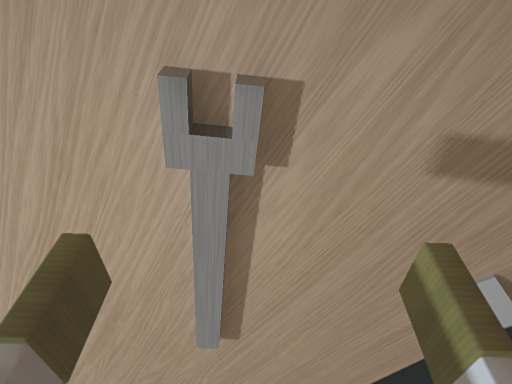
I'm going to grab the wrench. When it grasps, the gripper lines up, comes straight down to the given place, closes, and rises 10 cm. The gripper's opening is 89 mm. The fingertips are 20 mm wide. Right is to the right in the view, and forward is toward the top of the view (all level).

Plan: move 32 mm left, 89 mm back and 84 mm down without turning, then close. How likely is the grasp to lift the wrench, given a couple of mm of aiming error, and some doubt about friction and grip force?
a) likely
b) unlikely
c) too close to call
a

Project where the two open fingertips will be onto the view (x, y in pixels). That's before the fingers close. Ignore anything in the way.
(145, 243) and (276, 247)

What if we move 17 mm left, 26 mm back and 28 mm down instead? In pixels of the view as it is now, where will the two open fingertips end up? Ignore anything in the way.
(109, 245) and (324, 251)

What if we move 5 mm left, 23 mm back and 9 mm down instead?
(119, 279) and (366, 285)

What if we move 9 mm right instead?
(134, 260) and (440, 268)

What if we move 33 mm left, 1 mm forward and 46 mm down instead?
(64, 165) and (285, 171)

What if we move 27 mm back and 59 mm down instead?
(167, 199) and (349, 204)
